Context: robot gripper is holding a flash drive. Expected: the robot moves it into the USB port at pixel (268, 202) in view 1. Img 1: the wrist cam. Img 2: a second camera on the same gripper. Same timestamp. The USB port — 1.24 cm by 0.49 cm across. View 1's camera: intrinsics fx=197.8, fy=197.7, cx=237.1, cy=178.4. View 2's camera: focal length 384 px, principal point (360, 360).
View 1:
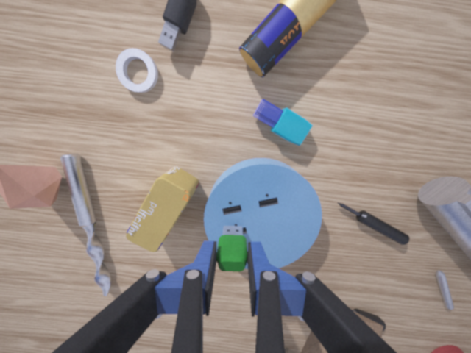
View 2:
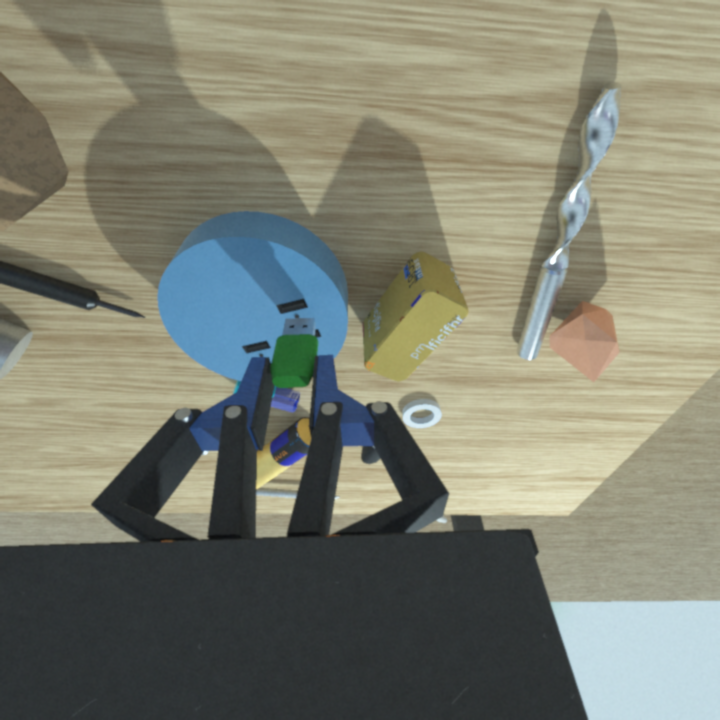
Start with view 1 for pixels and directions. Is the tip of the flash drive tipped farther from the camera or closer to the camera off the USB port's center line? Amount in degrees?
1° closer
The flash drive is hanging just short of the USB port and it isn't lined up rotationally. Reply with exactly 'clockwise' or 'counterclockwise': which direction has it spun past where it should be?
clockwise
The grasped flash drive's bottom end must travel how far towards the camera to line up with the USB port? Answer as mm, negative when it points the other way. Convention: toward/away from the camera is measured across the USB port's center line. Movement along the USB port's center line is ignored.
12.8
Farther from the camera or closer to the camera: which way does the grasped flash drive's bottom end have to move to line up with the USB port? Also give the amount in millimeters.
12.8 mm closer
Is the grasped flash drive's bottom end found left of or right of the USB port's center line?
Left
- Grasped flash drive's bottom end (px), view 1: (232, 228)
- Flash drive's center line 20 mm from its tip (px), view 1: (232, 248)
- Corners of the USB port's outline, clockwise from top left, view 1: (258, 201), (277, 197), (278, 204), (259, 207)
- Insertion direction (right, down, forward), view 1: [0.00, -0.28, 0.96]
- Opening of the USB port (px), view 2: (256, 347)
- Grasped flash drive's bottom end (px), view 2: (300, 322)
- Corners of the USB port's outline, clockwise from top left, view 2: (241, 346), (266, 340), (271, 348), (246, 353)
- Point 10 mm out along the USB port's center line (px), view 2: (252, 362)
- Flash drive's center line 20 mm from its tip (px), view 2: (295, 355)
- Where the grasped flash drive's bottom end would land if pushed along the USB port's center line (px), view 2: (301, 315)
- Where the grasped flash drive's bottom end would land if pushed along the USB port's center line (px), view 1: (232, 225)
